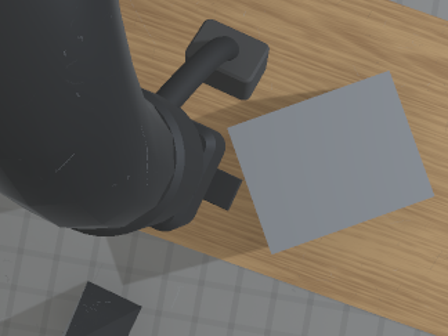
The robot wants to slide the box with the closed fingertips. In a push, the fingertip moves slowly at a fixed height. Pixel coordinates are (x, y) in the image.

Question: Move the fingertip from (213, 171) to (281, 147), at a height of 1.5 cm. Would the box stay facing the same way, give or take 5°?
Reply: No
